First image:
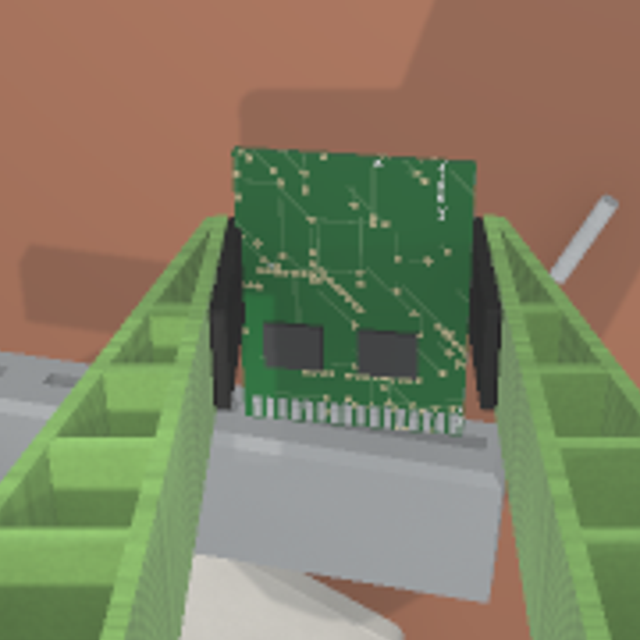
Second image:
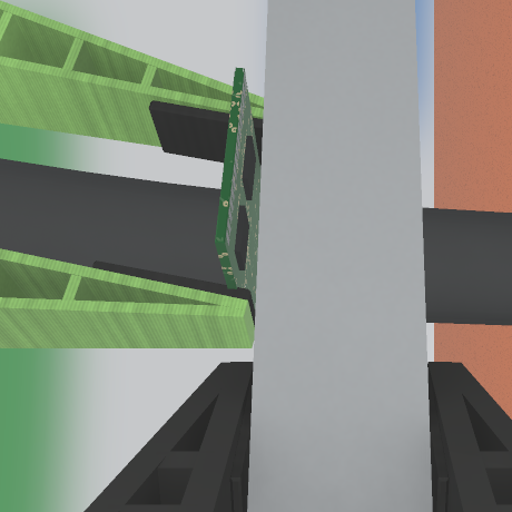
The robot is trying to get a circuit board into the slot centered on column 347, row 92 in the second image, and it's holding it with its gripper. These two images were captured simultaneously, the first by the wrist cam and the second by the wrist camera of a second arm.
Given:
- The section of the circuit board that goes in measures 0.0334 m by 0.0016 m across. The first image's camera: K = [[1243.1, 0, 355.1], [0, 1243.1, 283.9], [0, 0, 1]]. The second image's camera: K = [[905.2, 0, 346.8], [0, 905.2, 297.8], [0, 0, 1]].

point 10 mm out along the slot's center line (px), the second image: [347, 128]
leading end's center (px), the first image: [353, 423]
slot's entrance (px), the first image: [383, 428]
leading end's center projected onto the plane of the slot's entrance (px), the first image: [350, 494]
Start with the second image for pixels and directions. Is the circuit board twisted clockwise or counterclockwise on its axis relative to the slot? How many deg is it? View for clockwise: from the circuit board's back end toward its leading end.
counterclockwise, 2 degrees
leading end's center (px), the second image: [230, 150]
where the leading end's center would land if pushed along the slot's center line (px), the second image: [219, 102]
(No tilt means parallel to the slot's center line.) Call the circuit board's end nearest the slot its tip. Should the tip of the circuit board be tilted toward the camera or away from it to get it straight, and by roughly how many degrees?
Toward the camera, 2°
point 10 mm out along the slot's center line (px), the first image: [386, 379]
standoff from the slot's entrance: 14 mm
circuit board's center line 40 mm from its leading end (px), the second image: [253, 260]
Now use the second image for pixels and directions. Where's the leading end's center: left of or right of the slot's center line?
left
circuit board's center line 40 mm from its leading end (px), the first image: [353, 182]
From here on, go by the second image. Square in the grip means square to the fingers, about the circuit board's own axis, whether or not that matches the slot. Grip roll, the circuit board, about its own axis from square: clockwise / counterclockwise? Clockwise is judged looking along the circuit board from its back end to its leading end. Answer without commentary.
clockwise
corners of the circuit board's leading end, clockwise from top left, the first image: [247, 411], [463, 430], [462, 436], [245, 417]
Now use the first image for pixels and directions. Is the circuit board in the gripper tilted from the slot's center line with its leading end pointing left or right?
right
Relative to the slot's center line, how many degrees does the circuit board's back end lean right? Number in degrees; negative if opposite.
-2
